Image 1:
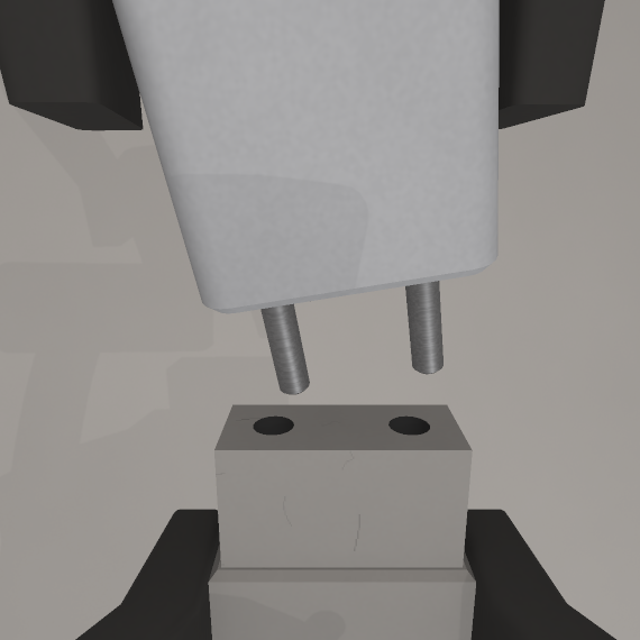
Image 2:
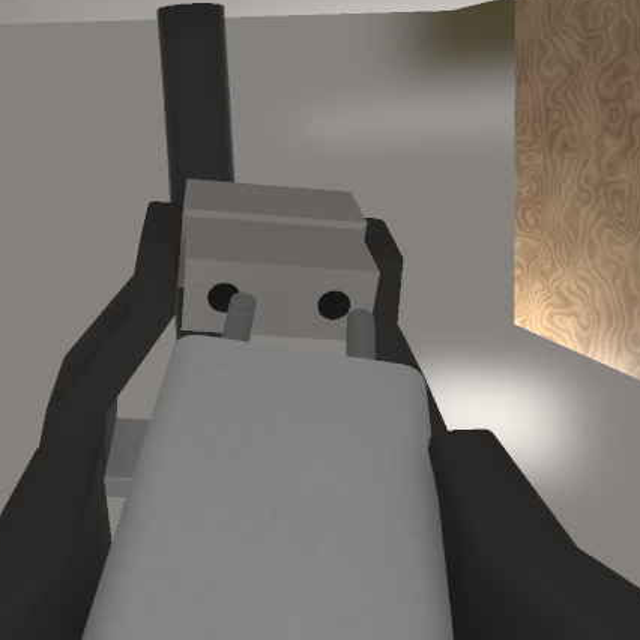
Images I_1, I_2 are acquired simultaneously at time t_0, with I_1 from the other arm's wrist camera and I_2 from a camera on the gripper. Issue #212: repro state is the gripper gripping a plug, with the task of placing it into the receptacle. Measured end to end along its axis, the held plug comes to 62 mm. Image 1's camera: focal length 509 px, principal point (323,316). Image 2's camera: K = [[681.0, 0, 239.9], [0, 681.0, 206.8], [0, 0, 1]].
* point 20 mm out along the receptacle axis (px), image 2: (291,369)
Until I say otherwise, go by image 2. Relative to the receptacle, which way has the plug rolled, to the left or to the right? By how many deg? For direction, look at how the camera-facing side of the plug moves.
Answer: left, 1°
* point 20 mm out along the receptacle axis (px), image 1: (342,285)
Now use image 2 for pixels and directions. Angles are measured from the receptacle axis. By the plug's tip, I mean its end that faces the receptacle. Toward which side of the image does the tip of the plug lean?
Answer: Right
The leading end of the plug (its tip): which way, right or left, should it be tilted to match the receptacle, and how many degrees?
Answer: Left, 12°
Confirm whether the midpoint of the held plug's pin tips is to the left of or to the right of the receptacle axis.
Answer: right
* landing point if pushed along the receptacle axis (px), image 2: (297,290)
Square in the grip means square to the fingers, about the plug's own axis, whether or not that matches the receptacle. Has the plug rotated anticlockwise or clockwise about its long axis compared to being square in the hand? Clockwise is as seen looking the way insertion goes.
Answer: clockwise
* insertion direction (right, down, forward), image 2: [-0.03, -0.36, 0.93]
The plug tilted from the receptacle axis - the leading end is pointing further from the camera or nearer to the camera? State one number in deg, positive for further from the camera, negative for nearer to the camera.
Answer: -10
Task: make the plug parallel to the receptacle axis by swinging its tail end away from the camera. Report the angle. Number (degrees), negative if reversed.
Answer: -10
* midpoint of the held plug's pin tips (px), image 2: (301,308)
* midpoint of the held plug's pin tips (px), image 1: (361,377)
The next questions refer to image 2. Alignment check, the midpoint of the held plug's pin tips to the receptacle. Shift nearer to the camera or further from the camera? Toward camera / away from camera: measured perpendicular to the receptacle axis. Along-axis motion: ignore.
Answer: further
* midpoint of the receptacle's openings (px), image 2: (279,301)
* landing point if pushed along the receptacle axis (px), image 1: (360,417)
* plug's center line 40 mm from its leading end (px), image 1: (316,66)
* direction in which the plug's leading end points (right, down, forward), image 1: [0.15, 0.87, 0.46]
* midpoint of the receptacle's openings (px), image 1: (341,425)
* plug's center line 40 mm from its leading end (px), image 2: (278,543)
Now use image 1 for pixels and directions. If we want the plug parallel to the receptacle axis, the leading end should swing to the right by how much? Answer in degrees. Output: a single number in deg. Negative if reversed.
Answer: -8
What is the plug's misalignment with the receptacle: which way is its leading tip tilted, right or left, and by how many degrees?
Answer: Right, 8 degrees
